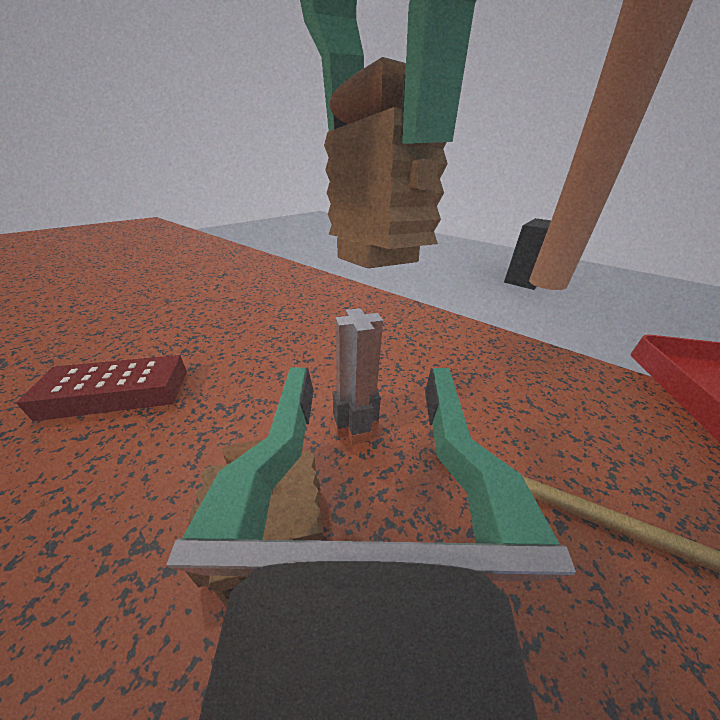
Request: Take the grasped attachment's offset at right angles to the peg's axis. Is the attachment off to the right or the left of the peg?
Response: It's off to the right.

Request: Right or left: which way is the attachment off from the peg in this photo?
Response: It's off to the right.

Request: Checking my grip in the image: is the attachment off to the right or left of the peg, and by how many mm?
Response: Right, 7.1 mm

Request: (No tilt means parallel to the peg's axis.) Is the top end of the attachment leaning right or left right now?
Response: Left

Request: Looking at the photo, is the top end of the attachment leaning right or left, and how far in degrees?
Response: Left, 2°

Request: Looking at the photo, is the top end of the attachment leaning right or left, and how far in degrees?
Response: Left, 2°

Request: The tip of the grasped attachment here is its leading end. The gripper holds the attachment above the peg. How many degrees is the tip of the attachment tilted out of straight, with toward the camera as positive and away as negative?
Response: +6°

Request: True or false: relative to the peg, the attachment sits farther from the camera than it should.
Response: True
